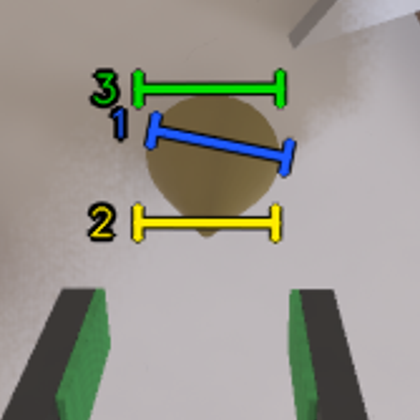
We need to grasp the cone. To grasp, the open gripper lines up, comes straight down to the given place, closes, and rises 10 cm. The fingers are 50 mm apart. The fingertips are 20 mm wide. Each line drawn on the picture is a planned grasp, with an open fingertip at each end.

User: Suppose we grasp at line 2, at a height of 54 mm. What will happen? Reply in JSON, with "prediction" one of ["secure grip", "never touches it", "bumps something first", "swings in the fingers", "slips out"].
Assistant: {"prediction": "secure grip"}
